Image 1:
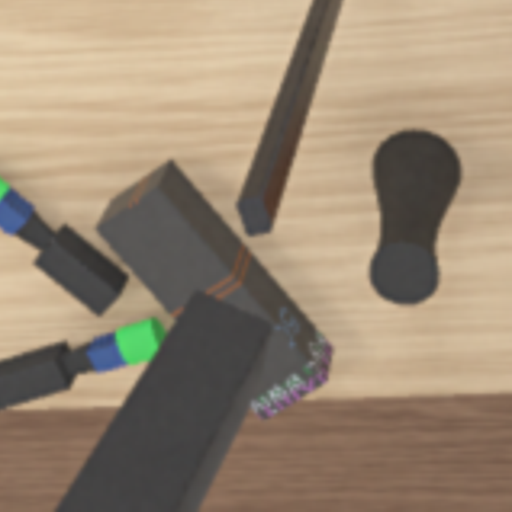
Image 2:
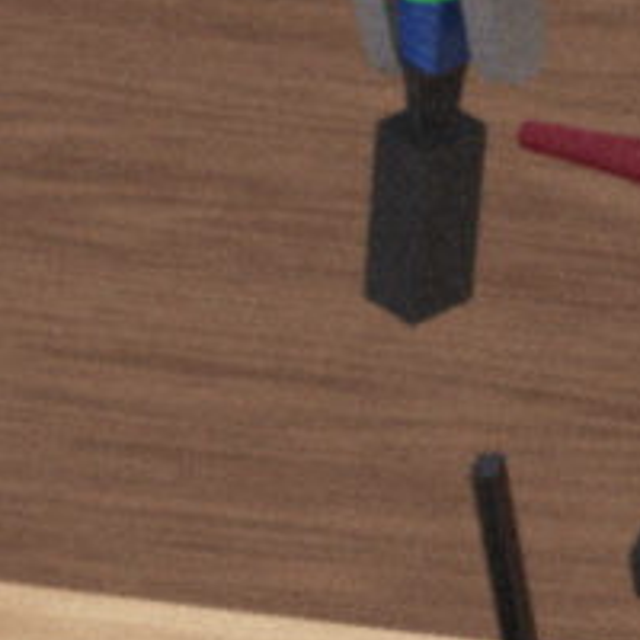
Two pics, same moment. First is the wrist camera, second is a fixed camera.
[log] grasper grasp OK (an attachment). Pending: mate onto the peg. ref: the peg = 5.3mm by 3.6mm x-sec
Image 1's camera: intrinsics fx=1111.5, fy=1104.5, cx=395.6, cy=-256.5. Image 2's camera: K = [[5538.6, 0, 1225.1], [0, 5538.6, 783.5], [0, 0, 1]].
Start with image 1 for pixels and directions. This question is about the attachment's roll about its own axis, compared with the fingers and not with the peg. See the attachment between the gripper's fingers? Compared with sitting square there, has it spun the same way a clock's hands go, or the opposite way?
It has spun the same way as a clock's hands, by 13°.

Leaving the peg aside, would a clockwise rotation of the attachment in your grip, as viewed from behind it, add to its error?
Yes

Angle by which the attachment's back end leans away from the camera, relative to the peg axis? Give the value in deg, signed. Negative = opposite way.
9

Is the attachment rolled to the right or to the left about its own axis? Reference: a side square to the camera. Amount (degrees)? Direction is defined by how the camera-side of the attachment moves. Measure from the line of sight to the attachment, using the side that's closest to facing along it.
left, 12°

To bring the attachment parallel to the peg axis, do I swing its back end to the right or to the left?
right

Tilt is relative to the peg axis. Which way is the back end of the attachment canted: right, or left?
It's canted left.

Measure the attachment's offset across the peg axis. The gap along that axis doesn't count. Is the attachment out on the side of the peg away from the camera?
No

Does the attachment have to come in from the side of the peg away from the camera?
No

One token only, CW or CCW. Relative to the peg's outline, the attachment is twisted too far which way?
CW

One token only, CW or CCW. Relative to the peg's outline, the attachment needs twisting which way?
CCW
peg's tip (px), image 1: (254, 216)
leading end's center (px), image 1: (226, 341)
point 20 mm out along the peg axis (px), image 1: (214, 333)
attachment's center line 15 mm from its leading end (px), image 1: (152, 472)
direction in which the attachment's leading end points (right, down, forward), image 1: [0.30, -0.28, 0.91]
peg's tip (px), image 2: (487, 464)
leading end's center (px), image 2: (417, 298)
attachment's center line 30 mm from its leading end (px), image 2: (435, 82)
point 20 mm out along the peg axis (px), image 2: (461, 326)
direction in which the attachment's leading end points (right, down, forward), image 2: [-0.15, 0.79, 0.59]
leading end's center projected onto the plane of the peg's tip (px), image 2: (451, 477)
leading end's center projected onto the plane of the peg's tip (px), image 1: (275, 189)

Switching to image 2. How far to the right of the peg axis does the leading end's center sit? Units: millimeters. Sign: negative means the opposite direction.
-4.6

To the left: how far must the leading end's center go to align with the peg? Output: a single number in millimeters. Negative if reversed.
-4.6

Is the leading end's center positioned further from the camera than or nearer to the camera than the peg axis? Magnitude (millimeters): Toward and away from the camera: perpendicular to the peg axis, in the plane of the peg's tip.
nearer, 1.6 mm

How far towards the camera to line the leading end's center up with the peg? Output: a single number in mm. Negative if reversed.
-1.6
